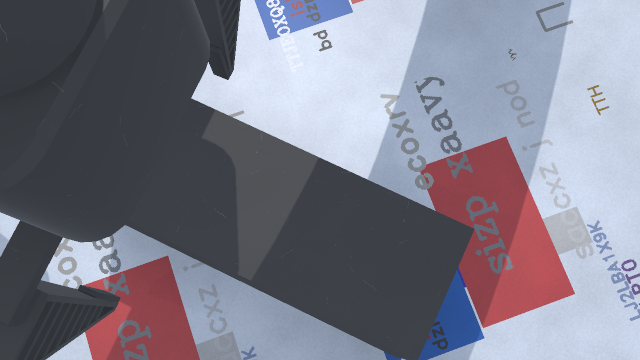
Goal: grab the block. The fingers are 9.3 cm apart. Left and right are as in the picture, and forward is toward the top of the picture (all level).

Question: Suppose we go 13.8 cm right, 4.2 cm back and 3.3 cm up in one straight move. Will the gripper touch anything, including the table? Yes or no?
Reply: No
